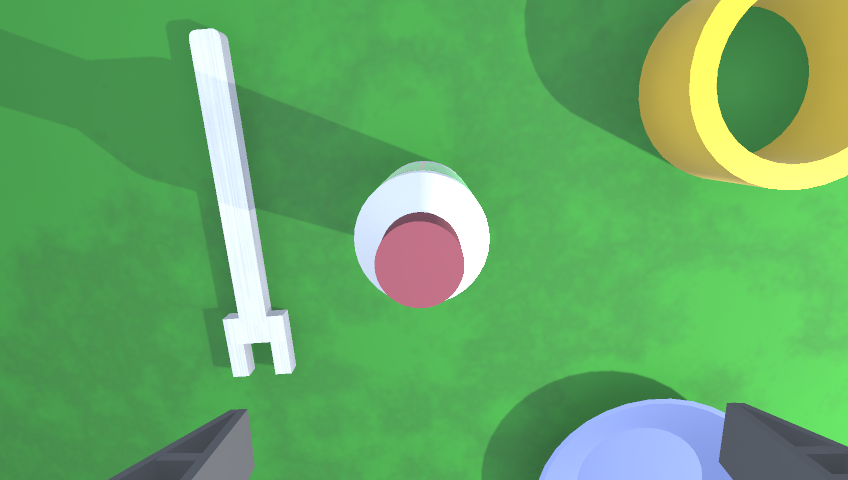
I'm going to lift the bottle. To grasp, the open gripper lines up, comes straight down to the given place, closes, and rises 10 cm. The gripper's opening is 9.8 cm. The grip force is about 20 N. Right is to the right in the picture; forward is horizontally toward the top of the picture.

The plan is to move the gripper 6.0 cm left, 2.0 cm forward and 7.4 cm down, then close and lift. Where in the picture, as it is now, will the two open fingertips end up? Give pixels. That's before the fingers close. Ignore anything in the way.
(158, 255) and (430, 250)

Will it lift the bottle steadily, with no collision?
No.
